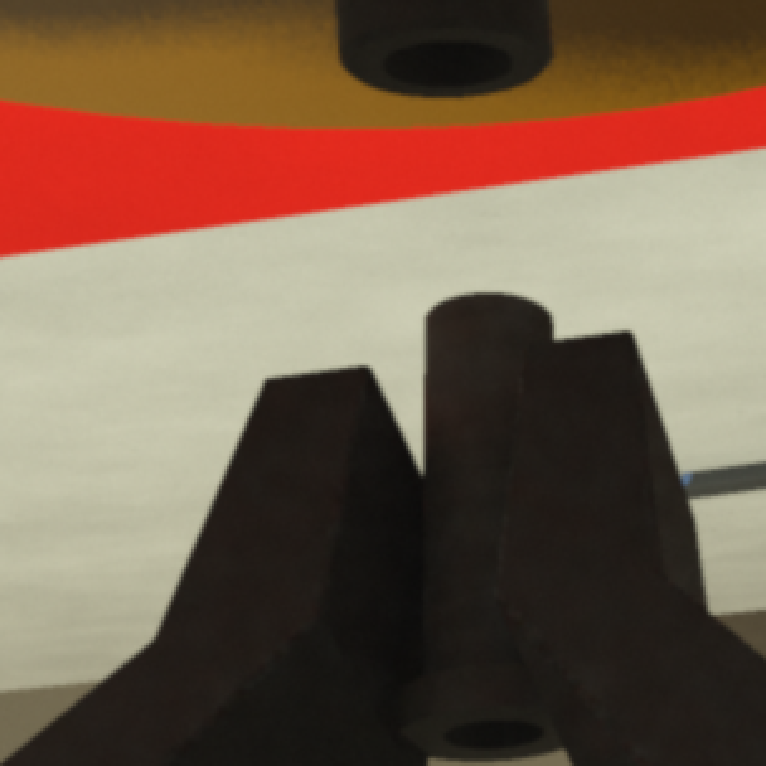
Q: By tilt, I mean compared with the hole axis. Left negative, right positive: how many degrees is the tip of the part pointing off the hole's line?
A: 4°
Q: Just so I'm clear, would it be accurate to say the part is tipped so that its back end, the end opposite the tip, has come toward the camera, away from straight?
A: Yes
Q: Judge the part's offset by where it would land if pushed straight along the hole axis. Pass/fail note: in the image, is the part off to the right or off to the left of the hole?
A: Off to the right
